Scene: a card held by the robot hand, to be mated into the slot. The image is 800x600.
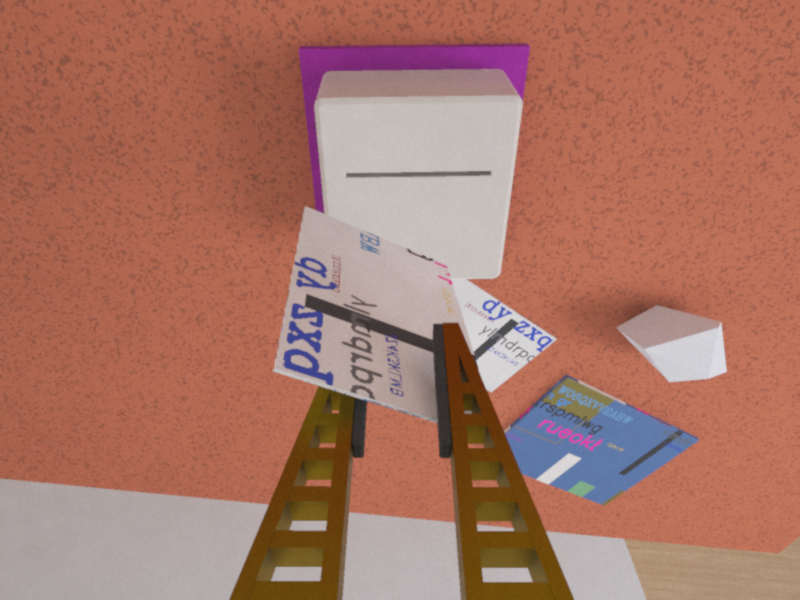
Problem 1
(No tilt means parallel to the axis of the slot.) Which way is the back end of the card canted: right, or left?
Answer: It's canted right.
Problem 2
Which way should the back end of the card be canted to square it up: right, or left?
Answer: It should be canted left.
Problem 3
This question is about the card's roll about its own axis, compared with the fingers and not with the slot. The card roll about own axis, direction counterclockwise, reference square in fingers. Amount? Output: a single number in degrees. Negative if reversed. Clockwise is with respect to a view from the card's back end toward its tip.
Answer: -26.3
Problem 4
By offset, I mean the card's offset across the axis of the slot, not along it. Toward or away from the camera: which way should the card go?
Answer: Toward the camera
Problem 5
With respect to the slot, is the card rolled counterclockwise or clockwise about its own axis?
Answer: clockwise
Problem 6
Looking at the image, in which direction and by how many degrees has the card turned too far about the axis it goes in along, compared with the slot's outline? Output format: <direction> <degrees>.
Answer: clockwise 26.7
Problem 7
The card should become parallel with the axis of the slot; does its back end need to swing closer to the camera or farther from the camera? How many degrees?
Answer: 5.3° farther
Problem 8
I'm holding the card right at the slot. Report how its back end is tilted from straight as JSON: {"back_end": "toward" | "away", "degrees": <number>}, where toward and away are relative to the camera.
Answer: {"back_end": "toward", "degrees": 5.3}
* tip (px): [378, 237]
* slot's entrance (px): [418, 174]
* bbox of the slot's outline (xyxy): [347, 171, 490, 178]
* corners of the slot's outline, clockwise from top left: [347, 173], [490, 171], [489, 176], [347, 178]
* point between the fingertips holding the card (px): [401, 330]
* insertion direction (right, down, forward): [-0.02, -0.61, 0.79]
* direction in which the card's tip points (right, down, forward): [-0.07, -0.53, 0.85]
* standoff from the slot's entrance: 29.1 mm
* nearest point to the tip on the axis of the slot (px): [423, 211]
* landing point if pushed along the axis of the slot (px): [378, 198]
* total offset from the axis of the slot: 18.2 mm
